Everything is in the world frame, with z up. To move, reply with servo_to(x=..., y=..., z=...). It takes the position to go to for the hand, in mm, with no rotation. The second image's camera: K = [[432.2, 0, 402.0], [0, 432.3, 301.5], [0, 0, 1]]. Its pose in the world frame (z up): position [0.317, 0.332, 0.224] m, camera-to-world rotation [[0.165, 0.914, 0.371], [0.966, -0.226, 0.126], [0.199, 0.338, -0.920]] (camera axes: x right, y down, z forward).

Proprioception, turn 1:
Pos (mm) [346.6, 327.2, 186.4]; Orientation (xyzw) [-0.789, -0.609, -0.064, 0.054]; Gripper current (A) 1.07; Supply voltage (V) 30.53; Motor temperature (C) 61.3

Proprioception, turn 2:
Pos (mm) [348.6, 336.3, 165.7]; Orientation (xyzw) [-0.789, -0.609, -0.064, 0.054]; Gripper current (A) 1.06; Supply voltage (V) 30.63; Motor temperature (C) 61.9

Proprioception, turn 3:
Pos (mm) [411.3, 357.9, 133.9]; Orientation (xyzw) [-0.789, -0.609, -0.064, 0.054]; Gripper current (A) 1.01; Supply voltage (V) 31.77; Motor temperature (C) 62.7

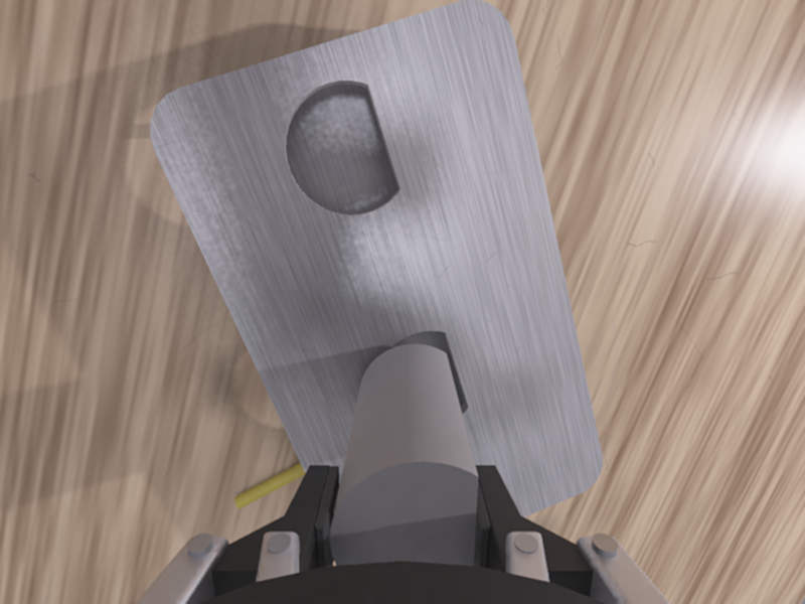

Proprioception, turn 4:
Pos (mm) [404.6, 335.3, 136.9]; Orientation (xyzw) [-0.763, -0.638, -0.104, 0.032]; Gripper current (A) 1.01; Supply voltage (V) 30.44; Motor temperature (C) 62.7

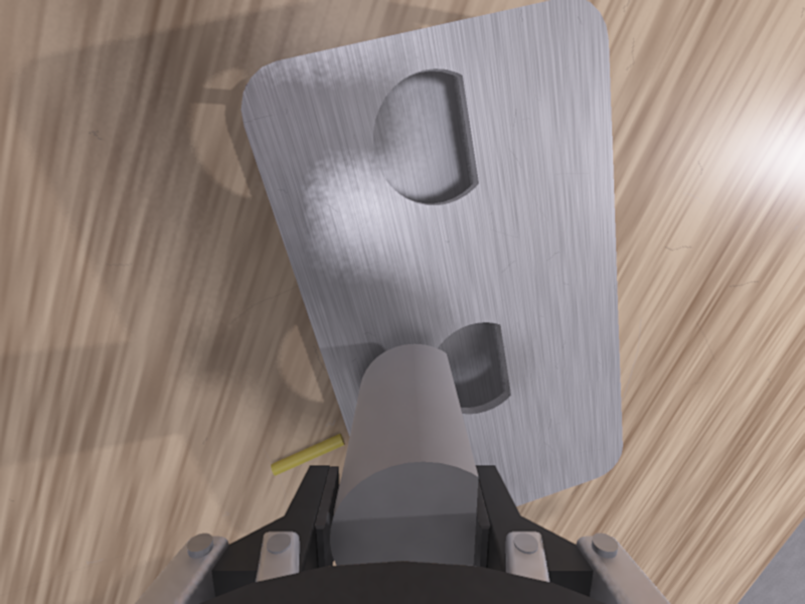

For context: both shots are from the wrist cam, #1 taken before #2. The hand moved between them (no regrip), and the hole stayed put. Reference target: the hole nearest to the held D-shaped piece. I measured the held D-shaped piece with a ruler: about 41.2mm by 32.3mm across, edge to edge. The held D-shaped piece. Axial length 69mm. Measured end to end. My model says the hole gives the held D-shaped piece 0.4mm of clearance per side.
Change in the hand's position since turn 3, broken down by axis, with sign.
[-6.7, -22.6, 3.0]

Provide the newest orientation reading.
[-0.763, -0.638, -0.104, 0.032]

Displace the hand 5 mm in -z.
servo_to(x=404.6, y=335.3, z=131.9)
